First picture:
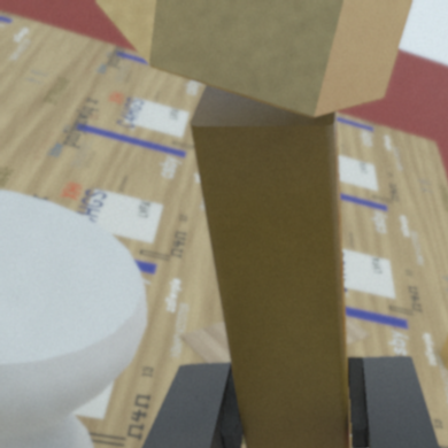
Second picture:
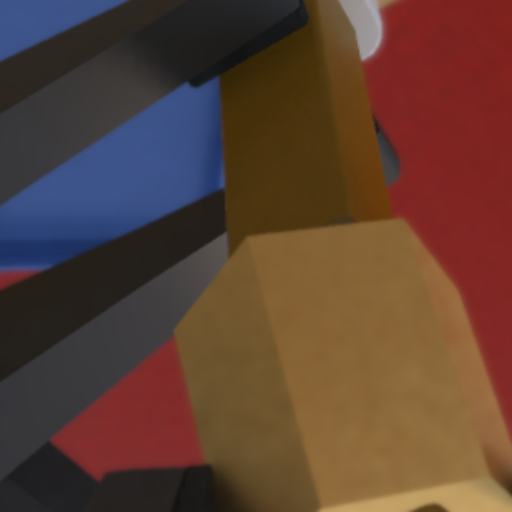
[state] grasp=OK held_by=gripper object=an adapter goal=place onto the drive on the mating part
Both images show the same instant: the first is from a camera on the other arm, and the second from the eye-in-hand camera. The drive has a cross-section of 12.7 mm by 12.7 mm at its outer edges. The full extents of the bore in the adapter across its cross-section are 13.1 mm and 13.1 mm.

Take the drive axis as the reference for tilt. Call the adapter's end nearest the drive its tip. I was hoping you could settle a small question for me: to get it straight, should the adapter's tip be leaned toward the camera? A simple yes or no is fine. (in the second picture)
No

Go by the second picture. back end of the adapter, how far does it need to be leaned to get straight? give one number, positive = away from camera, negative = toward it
-16°

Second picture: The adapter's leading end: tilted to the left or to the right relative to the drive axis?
left

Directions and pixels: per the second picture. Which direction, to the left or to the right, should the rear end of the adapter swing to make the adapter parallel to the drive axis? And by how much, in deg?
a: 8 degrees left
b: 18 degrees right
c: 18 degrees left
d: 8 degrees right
a

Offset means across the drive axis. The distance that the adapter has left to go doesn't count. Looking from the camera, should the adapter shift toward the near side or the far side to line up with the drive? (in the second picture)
Far side

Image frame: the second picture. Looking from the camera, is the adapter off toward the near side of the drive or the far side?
Near side

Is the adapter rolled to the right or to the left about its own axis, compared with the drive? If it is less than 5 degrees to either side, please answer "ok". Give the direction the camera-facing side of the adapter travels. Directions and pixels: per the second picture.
ok

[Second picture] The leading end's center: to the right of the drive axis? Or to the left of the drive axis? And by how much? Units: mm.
0.3 mm left
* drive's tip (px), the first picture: [267, 101]
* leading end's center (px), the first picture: [246, 55]
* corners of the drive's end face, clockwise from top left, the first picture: [208, 80], [335, 80], [334, 125], [187, 126]
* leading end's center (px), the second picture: [320, 306]
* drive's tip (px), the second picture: [322, 291]
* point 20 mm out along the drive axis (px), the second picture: [342, 444]
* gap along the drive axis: 4.0 mm
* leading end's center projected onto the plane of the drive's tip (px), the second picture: [317, 278]
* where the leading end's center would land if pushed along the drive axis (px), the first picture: [252, 100]

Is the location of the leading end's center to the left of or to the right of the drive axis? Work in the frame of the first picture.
left

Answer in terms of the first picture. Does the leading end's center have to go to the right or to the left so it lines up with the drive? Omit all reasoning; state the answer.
right

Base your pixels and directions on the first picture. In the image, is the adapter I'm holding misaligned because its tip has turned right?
No

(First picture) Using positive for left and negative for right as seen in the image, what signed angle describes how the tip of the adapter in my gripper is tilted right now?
18°
